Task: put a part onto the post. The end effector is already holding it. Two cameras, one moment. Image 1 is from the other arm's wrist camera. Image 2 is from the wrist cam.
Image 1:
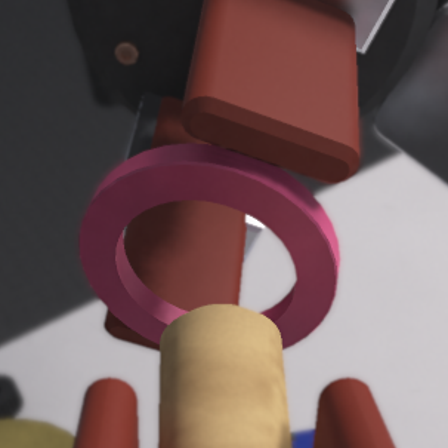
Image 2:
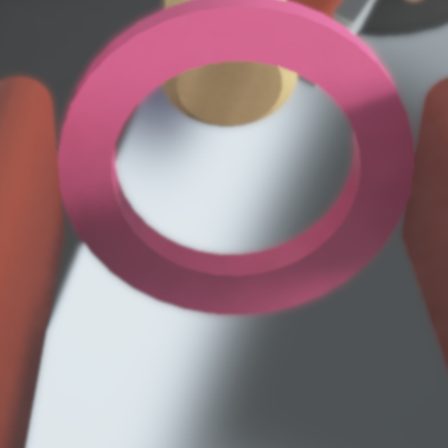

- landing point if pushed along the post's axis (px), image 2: [231, 100]
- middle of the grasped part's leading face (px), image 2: [234, 155]

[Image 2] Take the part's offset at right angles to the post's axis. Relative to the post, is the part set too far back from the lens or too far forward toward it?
Too far back from the lens, 2.3 mm.
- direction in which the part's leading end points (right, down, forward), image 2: [0.00, -0.41, 0.91]
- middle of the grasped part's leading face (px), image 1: [203, 275]

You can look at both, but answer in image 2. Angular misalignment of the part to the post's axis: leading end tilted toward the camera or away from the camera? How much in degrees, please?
away, 13 degrees

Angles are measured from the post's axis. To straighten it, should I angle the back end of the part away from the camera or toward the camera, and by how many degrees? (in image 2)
Away from the camera, 13 degrees
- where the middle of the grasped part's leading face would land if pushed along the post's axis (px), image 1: [205, 329]
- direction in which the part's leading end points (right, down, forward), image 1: [-0.22, 0.76, -0.61]
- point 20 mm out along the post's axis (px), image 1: [215, 230]
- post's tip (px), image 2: [229, 85]
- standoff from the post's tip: 1.00 cm
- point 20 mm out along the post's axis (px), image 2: [235, 206]
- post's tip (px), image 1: [219, 333]
